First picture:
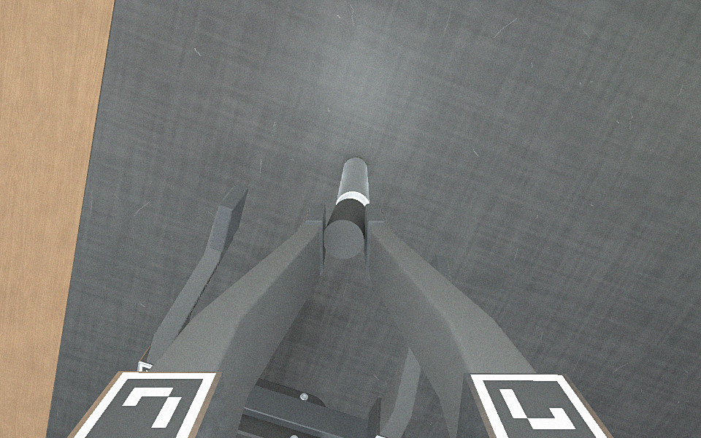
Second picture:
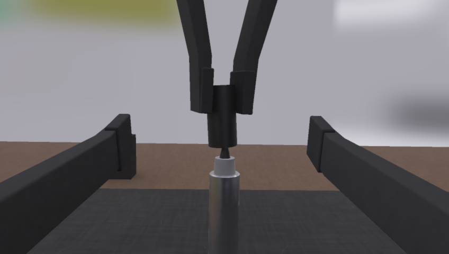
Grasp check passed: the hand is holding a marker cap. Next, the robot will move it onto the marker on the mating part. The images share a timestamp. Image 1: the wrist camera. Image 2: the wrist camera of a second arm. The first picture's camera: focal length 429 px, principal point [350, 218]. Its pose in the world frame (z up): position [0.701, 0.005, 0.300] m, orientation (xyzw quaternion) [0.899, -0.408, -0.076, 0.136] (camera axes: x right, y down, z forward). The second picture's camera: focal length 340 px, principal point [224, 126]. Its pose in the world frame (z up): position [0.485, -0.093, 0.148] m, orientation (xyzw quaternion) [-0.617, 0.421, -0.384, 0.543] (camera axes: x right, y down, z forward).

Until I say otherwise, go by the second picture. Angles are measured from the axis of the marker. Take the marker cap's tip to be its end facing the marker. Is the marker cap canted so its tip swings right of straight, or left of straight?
Right
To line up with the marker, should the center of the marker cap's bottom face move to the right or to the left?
Right
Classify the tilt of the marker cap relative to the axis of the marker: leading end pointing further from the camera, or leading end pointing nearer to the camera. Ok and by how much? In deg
Further, 0.5°
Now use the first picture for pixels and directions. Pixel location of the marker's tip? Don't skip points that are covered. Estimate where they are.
[351, 217]
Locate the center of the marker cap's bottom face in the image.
[350, 215]
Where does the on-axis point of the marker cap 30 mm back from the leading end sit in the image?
[343, 237]
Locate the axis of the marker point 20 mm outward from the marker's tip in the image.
[350, 232]
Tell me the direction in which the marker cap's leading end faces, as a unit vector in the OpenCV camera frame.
[0.08, -0.29, 0.95]
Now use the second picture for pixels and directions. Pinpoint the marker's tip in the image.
[225, 147]
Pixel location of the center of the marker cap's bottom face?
[222, 145]
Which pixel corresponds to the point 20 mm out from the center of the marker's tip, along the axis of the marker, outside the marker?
[225, 110]
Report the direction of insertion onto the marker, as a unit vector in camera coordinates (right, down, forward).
[-0.02, 0.99, 0.12]
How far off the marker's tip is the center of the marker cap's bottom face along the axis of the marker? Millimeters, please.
1.0 mm
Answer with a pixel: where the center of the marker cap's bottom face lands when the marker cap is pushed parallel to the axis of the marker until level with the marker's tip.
[222, 147]
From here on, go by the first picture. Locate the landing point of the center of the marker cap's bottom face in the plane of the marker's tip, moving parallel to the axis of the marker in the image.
[350, 214]
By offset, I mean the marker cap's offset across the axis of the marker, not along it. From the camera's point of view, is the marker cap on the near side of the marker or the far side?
The near side.
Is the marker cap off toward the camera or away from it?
toward
